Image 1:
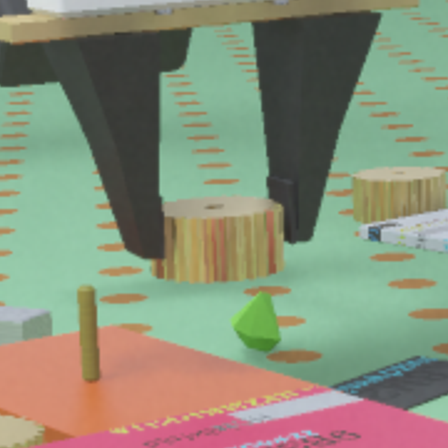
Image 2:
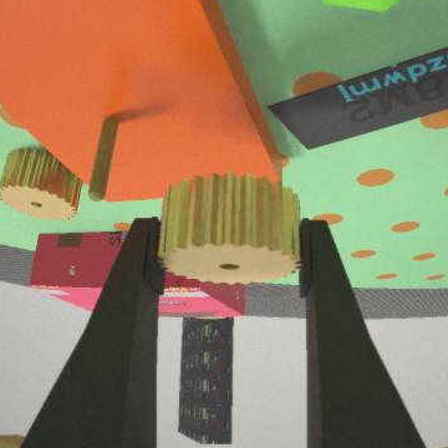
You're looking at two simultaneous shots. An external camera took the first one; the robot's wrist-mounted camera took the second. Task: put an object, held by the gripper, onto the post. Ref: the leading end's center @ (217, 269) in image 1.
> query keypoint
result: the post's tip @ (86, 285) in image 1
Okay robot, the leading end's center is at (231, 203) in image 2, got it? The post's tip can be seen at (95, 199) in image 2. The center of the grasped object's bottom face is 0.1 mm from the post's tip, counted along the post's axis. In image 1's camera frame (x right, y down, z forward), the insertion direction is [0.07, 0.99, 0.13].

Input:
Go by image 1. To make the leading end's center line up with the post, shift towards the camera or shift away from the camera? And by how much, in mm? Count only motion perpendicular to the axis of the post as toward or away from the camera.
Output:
13.1 mm towards
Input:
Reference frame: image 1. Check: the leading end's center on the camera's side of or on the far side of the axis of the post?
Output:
Far side
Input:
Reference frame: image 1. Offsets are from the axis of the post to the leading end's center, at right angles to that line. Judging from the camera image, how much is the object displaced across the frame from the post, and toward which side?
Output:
37.1 mm toward the right
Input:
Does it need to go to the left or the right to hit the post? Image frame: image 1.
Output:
left
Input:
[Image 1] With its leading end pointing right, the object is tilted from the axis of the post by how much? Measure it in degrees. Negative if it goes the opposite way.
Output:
0
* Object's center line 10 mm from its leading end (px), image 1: (215, 235)
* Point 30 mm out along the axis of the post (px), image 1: (79, 180)
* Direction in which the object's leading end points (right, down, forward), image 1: [0.07, 0.99, 0.13]
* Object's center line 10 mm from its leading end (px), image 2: (230, 237)
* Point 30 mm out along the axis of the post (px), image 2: (80, 300)
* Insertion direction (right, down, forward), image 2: [0.00, -0.82, 0.58]
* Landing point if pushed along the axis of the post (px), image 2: (231, 203)
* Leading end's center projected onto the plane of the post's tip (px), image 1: (217, 270)
